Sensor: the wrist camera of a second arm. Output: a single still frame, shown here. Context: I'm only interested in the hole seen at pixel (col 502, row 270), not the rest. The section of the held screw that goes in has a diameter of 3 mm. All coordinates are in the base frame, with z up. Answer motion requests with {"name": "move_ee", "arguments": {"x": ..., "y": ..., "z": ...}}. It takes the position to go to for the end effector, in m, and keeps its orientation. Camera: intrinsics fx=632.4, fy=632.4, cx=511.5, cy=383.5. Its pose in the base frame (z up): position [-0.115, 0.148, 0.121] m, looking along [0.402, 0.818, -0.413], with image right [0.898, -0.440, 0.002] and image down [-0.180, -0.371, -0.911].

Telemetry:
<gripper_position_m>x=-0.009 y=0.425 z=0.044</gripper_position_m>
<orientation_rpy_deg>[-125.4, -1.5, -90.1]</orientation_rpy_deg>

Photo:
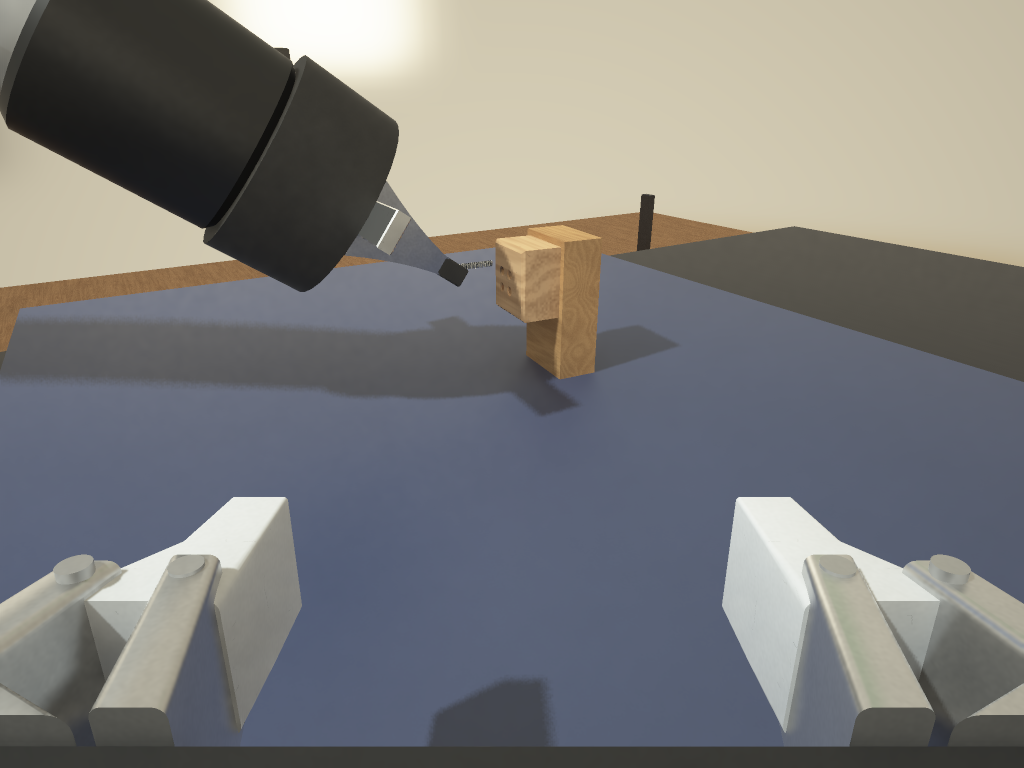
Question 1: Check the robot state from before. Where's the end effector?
x=-0.009 y=0.425 z=0.044
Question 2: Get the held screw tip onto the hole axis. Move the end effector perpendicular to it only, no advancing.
{"name": "move_ee", "arguments": {"x": -0.009, "y": 0.425, "z": 0.039}}
